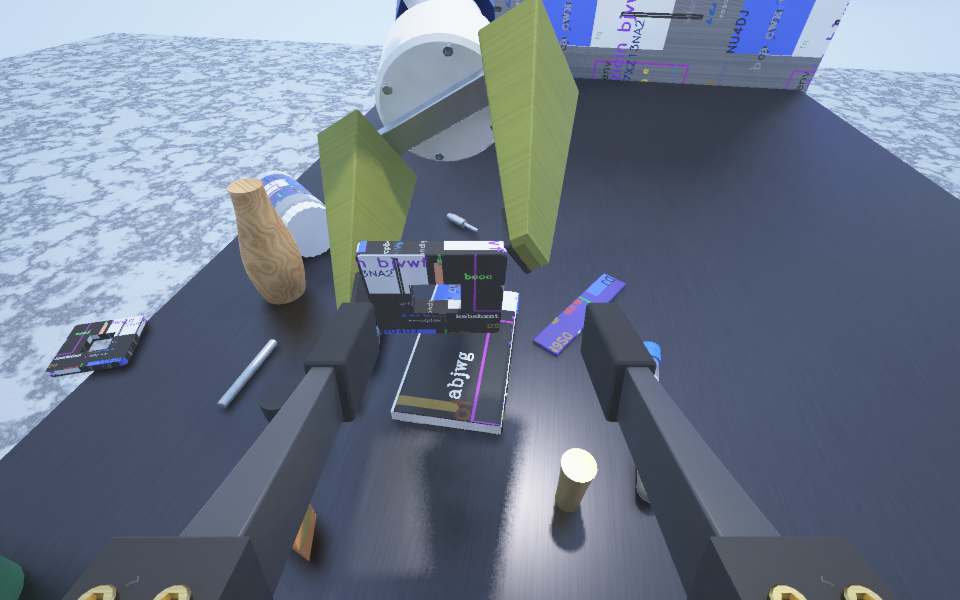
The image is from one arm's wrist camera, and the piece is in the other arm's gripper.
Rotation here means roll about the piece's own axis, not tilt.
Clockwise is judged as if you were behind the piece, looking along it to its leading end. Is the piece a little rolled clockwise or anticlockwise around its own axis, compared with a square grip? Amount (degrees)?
31° anticlockwise
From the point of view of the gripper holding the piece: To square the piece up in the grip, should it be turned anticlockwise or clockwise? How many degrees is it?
31° clockwise
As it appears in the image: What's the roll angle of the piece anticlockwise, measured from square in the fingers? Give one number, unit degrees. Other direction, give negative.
-31
